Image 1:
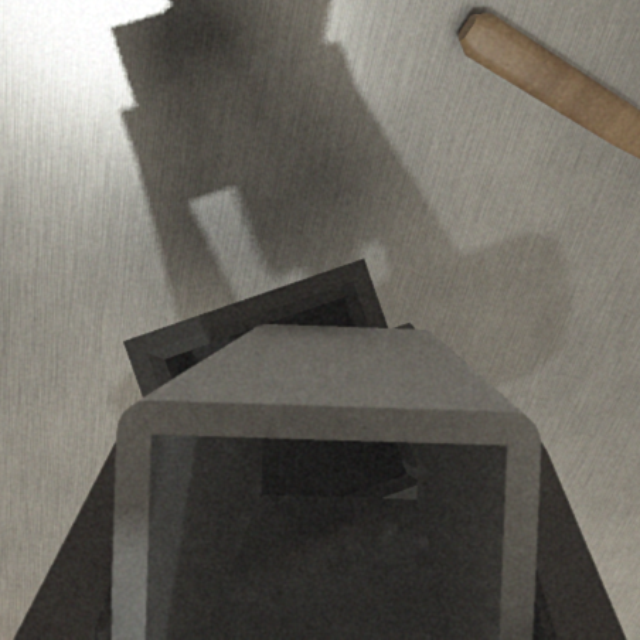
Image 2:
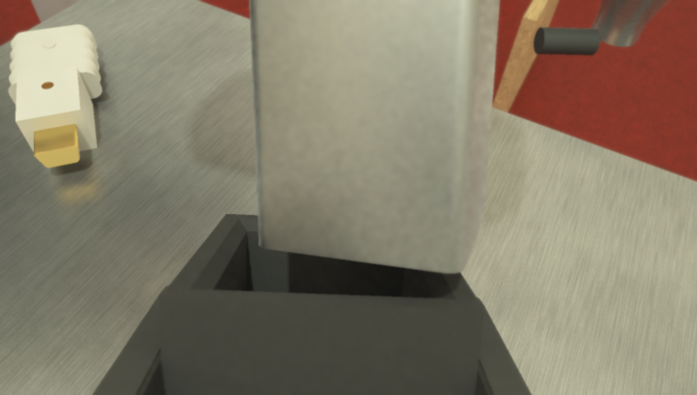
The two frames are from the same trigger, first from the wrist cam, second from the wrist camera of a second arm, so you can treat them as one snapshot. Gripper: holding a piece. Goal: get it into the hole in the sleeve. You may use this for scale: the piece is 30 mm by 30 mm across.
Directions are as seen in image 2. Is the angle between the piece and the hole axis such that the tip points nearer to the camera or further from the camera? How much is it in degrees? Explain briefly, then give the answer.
Tip at (381, 228)
30 mm back along its center line: (385, 34)
If it were straight, that would be at (395, 35)
The difference has a component of 0.6 px nearer to the camera
At about 0.66 px/mm, that's 0.6 / 0.66 = 0.9 mm
Its tail end leans asin(0.9 / 30) = 2° that way, so its tip points further from the camera
So: further, 2°
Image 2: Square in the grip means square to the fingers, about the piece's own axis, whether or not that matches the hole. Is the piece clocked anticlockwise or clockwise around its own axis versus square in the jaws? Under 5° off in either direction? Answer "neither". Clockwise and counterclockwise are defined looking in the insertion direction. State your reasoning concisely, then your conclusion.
Across its tip, its midline runs from (297, 219) to (475, 238)
Square in the fingers, that would run from (297, 219) to (475, 238)
So it's rolled about 0°
So: neither
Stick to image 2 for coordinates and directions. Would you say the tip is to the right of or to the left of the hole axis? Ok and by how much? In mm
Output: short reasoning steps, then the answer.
Tip at (381, 228), hole at (326, 251)
Gap along the axis ≈ 5.1 mm
Pushed straight in, it lands at (379, 258)
Its miss has a component of 53.1 px to the right
Scale that way ≈ 6.01 px/mm
Offset = 53.1 / 6.01 = 8.8 mm
So: right, 8.8 mm
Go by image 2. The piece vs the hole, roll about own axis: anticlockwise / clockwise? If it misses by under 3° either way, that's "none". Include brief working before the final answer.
Across its tip, its midline runs from (297, 219) to (475, 238)
Matched to the hole, that would run from (288, 228) to (473, 228)
So it's rolled about 21° clockwise
So: clockwise
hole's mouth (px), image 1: (286, 418)
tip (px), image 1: (341, 419)
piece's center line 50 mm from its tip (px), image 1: (334, 501)
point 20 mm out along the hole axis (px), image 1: (281, 436)
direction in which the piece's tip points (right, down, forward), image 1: [-0.04, -0.04, 1.00]
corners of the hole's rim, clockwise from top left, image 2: (246, 221), (407, 228), (439, 292), (208, 283)
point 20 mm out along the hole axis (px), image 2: (332, 132)
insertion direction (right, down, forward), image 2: [-0.06, 0.97, 0.22]
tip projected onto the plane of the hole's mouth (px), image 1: (341, 415)
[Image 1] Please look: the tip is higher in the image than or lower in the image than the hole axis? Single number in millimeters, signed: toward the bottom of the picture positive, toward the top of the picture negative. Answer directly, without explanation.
-0.4
